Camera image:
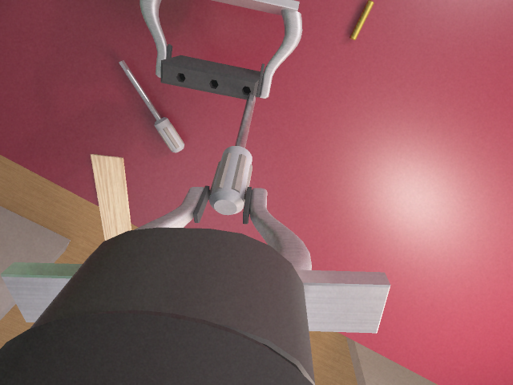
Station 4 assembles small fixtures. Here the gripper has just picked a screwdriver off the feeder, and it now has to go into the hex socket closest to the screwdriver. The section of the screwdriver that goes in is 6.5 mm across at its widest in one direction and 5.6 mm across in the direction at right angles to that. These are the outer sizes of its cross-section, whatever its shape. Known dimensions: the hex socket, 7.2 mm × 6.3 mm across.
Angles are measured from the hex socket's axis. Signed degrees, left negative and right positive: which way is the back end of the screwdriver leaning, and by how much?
-3°
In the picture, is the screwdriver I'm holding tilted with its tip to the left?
No
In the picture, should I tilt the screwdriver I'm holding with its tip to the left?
Yes
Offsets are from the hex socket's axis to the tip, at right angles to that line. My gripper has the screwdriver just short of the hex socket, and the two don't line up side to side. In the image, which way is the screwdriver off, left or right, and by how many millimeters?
Right, 4 mm
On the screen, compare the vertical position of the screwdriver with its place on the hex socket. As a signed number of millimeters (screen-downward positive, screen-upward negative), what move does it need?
-5 mm
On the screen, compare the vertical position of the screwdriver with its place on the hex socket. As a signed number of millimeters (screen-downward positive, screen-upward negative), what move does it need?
-5 mm
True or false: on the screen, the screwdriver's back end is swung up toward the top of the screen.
False
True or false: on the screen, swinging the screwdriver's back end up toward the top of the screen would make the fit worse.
False
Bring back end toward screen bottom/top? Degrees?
Toward screen top, 17°
